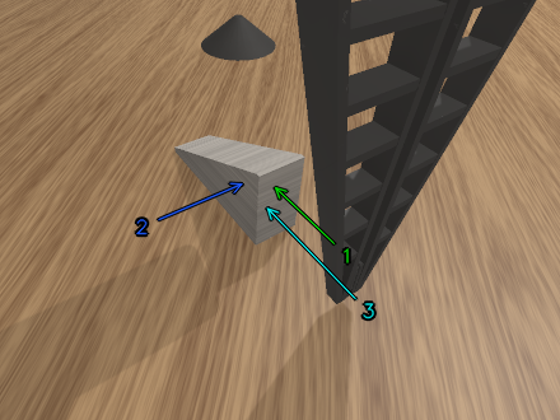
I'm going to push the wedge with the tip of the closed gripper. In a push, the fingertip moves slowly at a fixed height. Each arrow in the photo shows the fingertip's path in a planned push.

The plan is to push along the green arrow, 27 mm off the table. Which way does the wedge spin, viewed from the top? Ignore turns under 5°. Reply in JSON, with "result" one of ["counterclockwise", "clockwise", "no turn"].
{"result": "no turn"}
